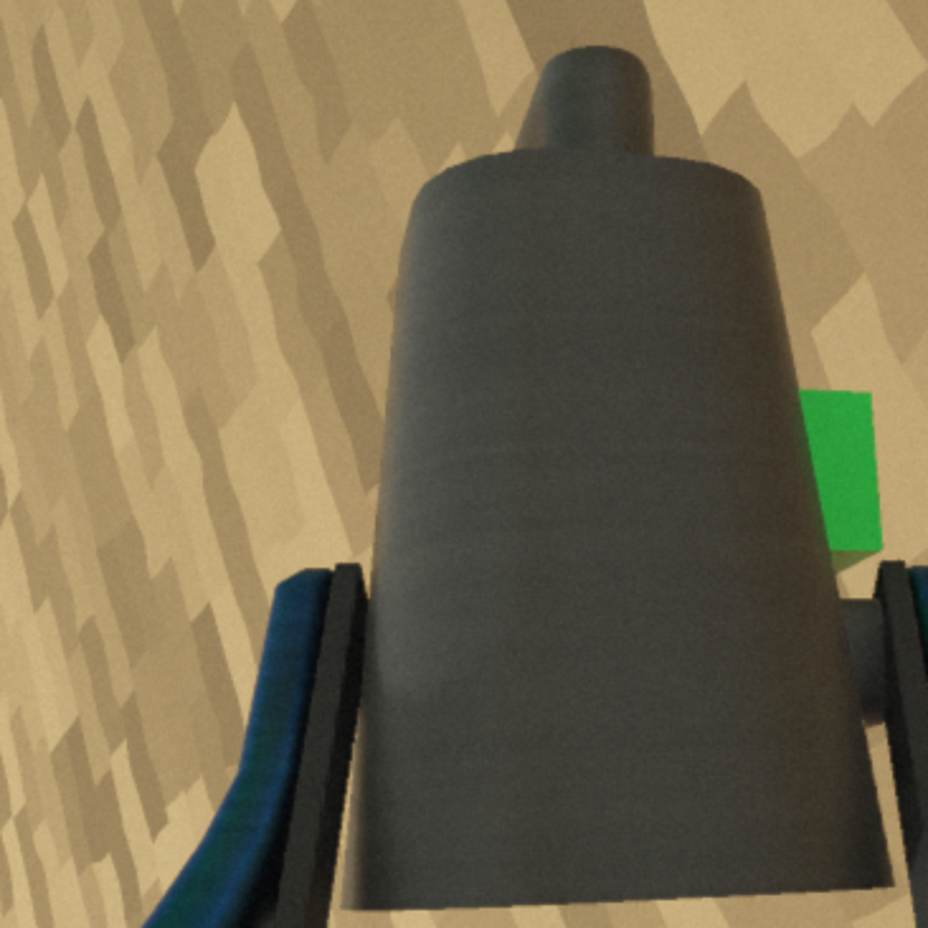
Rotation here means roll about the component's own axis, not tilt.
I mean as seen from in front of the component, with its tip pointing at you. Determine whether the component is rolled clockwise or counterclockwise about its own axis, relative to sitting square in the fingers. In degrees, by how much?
Counterclockwise, 15°

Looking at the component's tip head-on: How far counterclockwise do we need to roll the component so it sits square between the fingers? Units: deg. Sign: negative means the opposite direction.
-15

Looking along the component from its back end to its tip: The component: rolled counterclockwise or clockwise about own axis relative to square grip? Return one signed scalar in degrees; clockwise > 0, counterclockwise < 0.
15

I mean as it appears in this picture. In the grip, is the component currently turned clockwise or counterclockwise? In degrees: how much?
Clockwise, 15°
